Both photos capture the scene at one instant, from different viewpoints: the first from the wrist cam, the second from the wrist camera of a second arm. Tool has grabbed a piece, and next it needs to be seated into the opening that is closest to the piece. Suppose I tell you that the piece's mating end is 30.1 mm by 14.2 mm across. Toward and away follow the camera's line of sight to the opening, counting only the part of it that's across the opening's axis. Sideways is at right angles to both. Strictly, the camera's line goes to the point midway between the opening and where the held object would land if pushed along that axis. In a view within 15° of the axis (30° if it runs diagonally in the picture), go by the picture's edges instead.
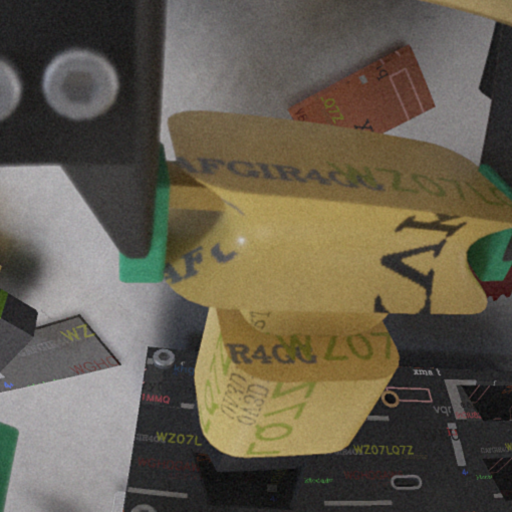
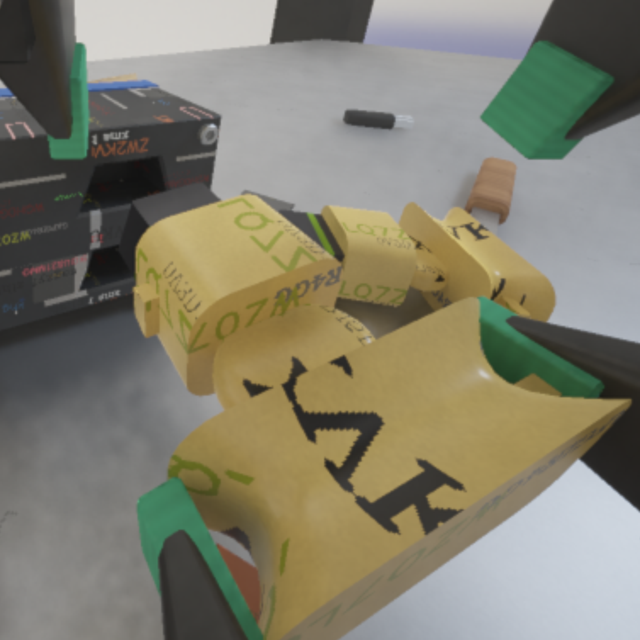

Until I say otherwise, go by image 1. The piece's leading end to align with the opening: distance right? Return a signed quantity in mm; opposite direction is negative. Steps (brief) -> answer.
Tip at [253, 446], opening at [251, 479]
Gap along the axis ≈ 17.1 mm
Pushed straight in, it lands at [239, 477]
Its miss has a component of 11.5 px left
Scale that way ≈ 3.69 px/mm
Offset = 11.5 / 3.69 = 3.1 mm
Answer: 3.1
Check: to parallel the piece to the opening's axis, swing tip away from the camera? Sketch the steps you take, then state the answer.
Tip at [253, 446]
50 mm back along its center line: [323, 279]
If it were straight, that would be at [314, 294]
The difference has a component of 18.0 px away from the camera
At about 3.79 px/mm, that's 18.0 / 3.79 = 4.7 mm
Its rear end leans asin(4.7 / 50) = 5° that way, so its tip points toward the camera
Answer: Yes
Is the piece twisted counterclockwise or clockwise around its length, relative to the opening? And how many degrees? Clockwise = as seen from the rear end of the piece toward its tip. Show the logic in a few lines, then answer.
Across its tip, its midline runs from [197, 447] to [306, 444]
Matched to the opening, that would run from [196, 440] to [308, 450]
So it's rolled about 8° counterclockwise
Answer: Counterclockwise, 8°
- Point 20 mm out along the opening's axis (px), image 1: [269, 443]
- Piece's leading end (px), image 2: [166, 211]
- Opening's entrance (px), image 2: [128, 184]
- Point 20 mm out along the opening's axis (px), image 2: [161, 217]
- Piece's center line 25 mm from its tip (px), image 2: [219, 275]
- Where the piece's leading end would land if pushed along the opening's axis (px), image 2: [137, 184]
